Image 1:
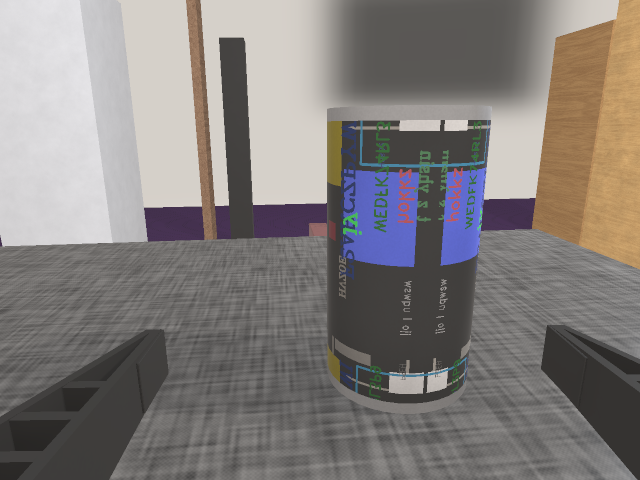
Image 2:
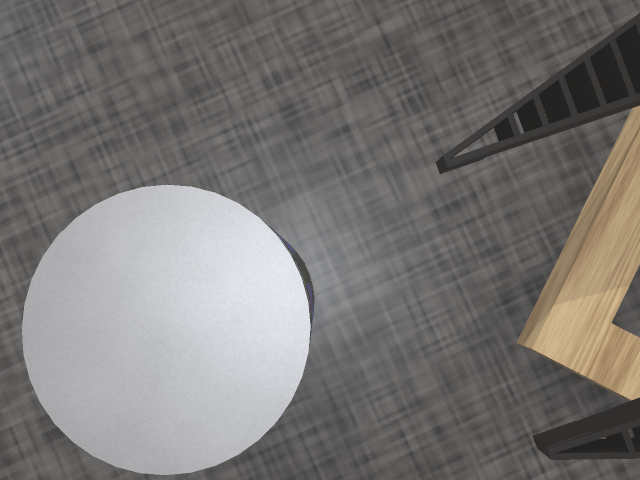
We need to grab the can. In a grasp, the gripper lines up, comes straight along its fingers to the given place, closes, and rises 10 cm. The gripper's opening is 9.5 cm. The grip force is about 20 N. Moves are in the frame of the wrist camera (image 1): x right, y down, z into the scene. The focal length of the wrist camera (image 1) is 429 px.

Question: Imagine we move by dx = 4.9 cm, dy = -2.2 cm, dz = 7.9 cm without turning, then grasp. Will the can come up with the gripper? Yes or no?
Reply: No
